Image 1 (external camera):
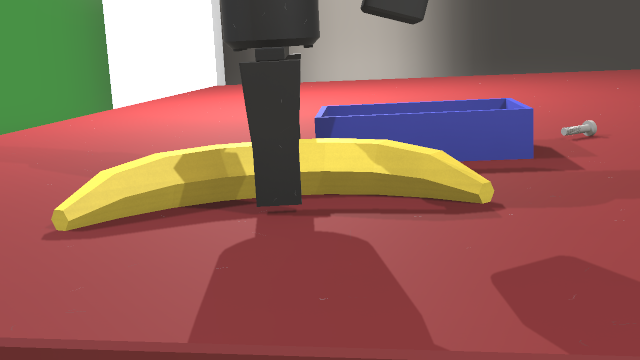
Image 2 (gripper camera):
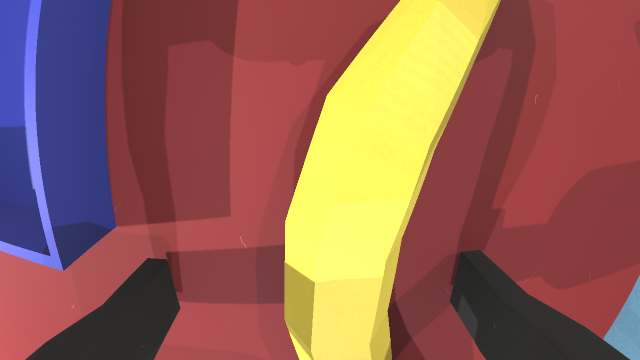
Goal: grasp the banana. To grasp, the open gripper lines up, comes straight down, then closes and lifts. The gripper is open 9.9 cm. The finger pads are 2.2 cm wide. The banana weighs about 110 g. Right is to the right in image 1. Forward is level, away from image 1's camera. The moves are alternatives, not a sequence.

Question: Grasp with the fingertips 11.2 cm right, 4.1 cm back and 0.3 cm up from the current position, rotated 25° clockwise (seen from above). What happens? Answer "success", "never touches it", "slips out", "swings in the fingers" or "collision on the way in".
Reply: slips out

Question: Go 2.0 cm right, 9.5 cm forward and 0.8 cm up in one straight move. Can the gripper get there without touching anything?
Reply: No.

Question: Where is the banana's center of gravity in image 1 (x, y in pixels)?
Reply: (274, 174)
